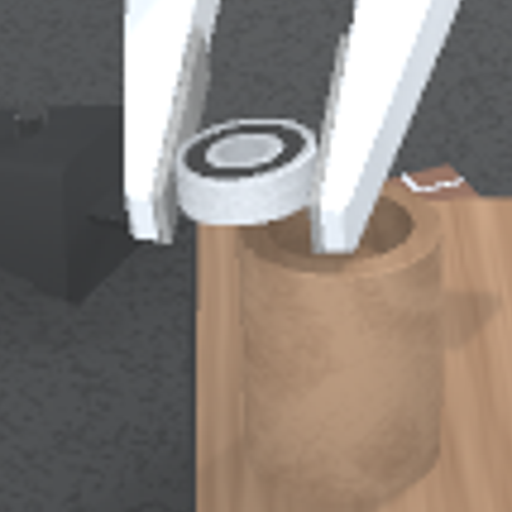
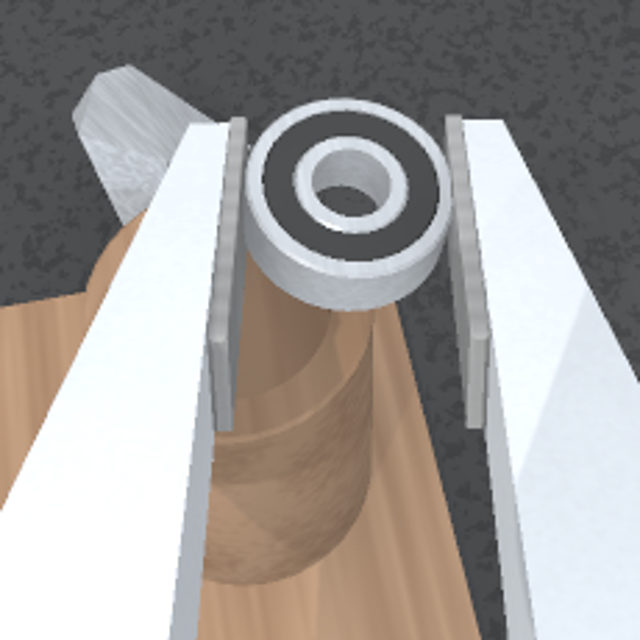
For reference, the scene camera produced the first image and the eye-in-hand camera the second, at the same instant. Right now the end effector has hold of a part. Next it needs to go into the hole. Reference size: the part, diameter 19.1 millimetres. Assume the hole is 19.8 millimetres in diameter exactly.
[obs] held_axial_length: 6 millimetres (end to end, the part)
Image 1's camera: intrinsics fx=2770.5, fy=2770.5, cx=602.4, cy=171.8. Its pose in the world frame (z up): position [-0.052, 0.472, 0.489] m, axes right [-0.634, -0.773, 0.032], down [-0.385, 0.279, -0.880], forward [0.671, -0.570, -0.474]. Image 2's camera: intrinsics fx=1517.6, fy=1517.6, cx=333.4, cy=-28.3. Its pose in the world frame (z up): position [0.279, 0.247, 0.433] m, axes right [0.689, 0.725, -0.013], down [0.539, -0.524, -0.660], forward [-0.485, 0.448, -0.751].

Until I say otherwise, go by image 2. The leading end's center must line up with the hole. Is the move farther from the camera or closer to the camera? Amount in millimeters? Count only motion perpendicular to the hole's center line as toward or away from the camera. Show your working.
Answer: Image 2: leading end at x=343, y=218, hole at x=227, y=302
Image 1: leading end at x=251, y=191, hole at x=340, y=224
Let g be the gap along the axis, d the offset away from image 2's camera, and s the offset to the right in image 2
s ≈ 11.4 mm
In image 2 it looks 6.0 mm out along the axis: 0.49 g + 0.87 d - 0.07 s = 6.0
In image 1 it looks 4.7 mm out along the axis: 0.87 g - 0.49 d + 0.04 s = 4.7
Solving: g = 7.0 mm, d = 3.8 mm
Answer: closer, 3.8 mm
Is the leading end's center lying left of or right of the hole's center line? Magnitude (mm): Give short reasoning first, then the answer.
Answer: Leading end at x=343, y=218, hole at x=227, y=302
Gap along the axis ≈ 7.0 mm
Pushed straight in, it lands at x=343, y=257
Its miss has a component of 118.9 px right
Scale that way ≈ 10.46 px/mm
Offset = 118.9 / 10.46 = 11.4 mm
Answer: right, 11.4 mm
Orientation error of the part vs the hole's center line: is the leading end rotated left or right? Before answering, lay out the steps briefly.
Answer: Leading end at x=343, y=218
10 mm back along its center line: x=356, y=158
If it were straight, that would be at x=342, y=157
The difference has a component of 14.3 px right
At about 11.31 px/mm, that's 14.3 / 11.31 = 1.3 mm
Its top leans asin(1.3 / 10) = 7° that way, so its leading end points left
Answer: left
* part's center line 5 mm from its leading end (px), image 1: x=245, y=157
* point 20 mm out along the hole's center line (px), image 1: x=338, y=92
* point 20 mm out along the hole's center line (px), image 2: x=212, y=185
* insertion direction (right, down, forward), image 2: [0.01, 0.66, 0.75]
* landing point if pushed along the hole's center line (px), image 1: x=252, y=237
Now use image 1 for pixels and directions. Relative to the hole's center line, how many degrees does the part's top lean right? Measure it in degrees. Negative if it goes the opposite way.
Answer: -7
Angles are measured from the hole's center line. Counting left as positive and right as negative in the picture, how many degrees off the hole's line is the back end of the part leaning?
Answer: 7°
